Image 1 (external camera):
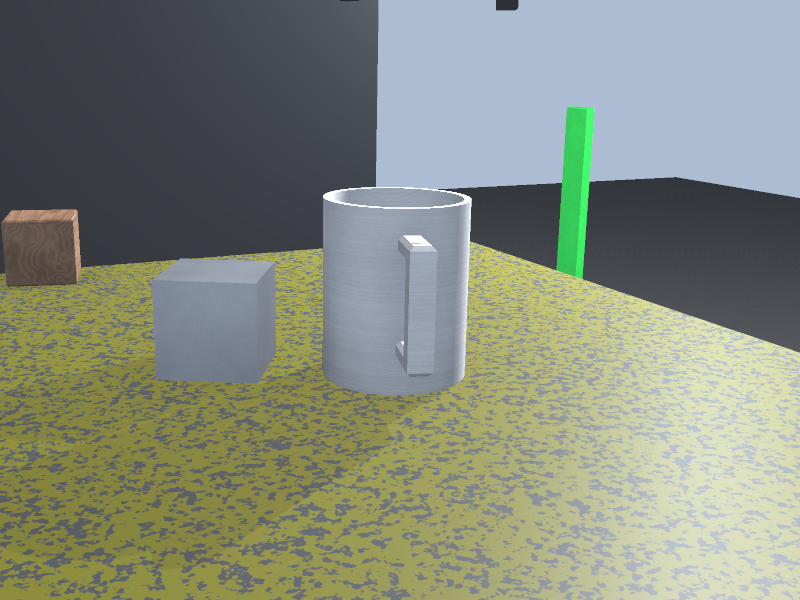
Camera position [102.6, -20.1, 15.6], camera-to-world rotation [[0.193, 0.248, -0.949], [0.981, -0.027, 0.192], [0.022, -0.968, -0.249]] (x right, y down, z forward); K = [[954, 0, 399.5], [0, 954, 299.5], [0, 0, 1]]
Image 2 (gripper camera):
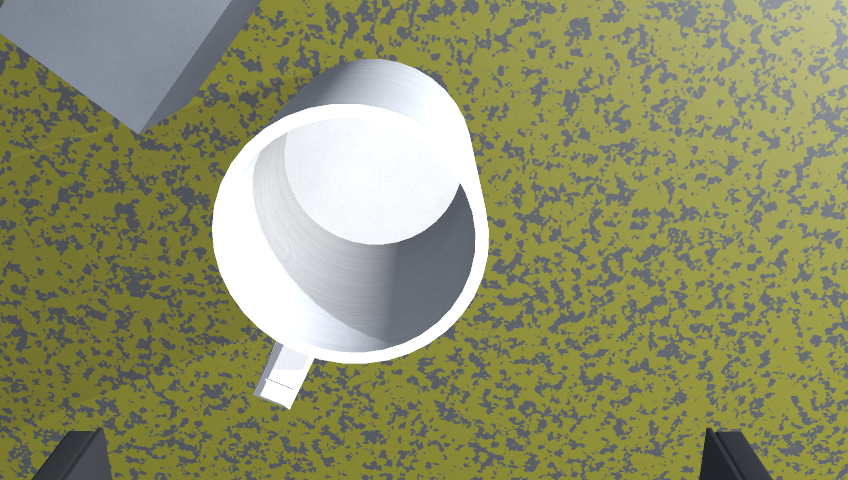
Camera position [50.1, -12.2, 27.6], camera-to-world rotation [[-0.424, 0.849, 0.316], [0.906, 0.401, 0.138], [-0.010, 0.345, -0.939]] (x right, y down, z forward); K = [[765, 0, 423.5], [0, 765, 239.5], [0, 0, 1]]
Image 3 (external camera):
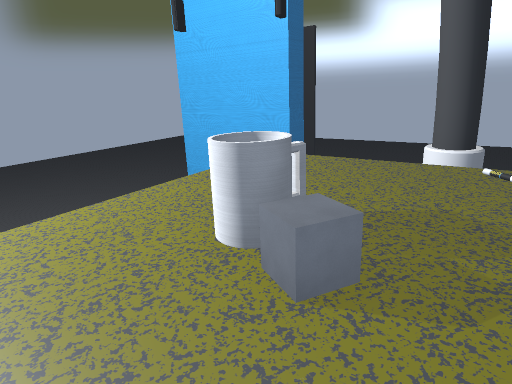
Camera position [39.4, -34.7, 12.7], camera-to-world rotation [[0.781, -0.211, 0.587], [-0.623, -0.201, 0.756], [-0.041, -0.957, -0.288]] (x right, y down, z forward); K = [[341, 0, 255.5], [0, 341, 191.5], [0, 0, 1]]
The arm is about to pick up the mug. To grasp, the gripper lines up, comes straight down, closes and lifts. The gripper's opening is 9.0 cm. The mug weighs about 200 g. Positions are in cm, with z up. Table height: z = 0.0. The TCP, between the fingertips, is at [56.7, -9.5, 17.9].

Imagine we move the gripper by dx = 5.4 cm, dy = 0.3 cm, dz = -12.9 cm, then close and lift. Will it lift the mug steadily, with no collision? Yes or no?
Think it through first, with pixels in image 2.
Open fingertips: [223, 346] and [493, 346]
Their height above the table: 5.0 cm
Way in: clear.
The fingers overlap it by 2.7 cm from their tips.
Width at the pads: 1.4 cm
Once gripped, the pads press on it head-on.
Weight: about 200 g
Center of mass: [358, 204], 5.1 cm horizontally from the middle of where it's gripped
The pads can hold that.
Answer: Yes

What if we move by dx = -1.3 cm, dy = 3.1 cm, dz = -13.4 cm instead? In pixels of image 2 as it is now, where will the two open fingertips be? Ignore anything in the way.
[383, 204] and [668, 203]

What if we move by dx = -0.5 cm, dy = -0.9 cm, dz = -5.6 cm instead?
[175, 269] and [591, 268]

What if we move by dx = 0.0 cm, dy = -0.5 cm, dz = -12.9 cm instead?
[257, 197] and [548, 196]
